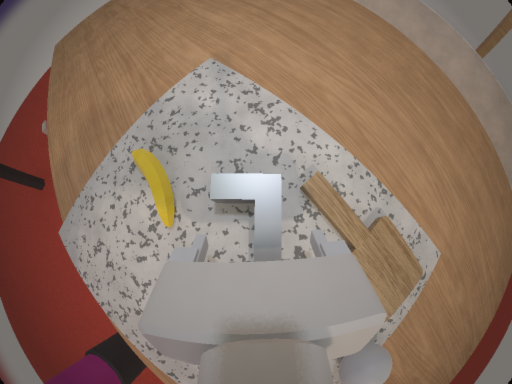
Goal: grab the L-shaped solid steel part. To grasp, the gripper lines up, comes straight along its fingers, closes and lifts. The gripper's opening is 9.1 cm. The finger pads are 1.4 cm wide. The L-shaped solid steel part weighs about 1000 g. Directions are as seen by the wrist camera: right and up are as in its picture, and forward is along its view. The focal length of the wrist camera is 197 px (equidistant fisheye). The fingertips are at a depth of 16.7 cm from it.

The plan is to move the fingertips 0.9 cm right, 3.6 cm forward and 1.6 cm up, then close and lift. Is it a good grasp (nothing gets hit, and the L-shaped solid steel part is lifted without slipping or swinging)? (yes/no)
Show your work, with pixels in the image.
Open fingertips: (223, 218) and (309, 214)
Their height above the table: 1.4 cm
Way in: clear.
The fingers overlap it by 2.4 cm from their tips.
Width at the pads: 2.6 cm
Once gripped, the pads press on it head-on.
Weight: about 1000 g
Center of mass: (258, 222)
The pads can hold that.
Answer: yes

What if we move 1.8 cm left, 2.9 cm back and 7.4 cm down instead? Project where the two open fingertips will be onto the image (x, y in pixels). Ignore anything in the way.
(186, 325) and (291, 326)

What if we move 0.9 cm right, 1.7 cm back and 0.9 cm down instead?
(213, 256) and (325, 250)

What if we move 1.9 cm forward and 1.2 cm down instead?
(212, 247) and (304, 243)

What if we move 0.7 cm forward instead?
(209, 239) and (308, 234)

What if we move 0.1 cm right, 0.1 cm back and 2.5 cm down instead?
(209, 267) and (309, 263)

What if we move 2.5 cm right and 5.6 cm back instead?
(226, 264) and (367, 251)

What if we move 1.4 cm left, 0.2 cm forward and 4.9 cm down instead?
(197, 288) and (292, 286)

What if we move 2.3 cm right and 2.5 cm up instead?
(232, 213) and (335, 208)
